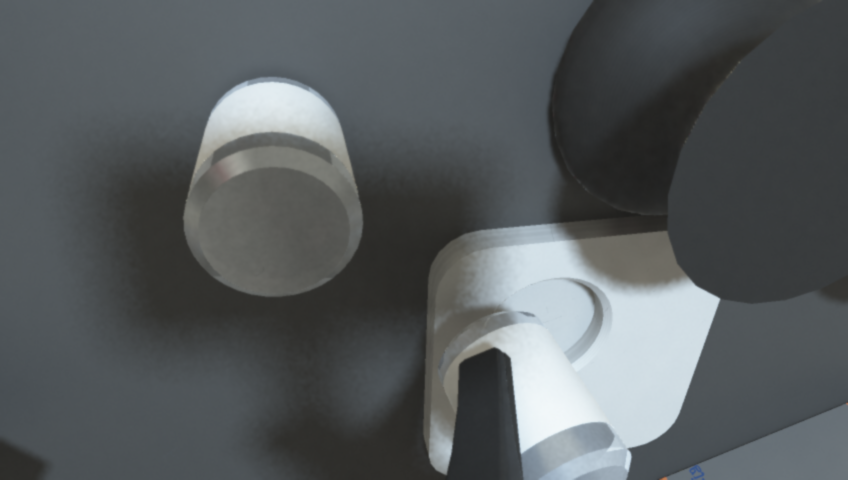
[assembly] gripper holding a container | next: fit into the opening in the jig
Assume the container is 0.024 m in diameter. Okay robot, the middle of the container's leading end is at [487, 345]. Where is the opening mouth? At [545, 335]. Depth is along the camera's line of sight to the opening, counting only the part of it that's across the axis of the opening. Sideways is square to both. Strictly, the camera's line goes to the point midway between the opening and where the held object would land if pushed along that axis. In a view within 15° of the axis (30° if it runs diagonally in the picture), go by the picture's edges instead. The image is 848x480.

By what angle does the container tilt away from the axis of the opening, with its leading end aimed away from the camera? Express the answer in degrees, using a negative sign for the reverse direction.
-13
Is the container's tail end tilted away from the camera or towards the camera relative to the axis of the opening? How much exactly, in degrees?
Away, 13°
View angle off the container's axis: 59°
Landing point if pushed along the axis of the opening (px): [473, 312]
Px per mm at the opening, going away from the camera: 2.9
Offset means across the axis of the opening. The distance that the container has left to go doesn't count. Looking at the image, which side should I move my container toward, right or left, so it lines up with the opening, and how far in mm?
Right, 12.3 mm
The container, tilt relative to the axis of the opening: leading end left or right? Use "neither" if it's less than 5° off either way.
neither
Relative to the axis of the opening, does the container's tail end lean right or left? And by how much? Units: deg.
Right, 4°
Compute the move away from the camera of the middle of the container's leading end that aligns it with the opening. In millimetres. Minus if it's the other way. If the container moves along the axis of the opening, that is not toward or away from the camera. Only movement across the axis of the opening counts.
16.9
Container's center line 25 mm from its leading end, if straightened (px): [531, 442]
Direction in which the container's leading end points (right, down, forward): [-0.36, -0.64, 0.68]
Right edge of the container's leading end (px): [529, 321]
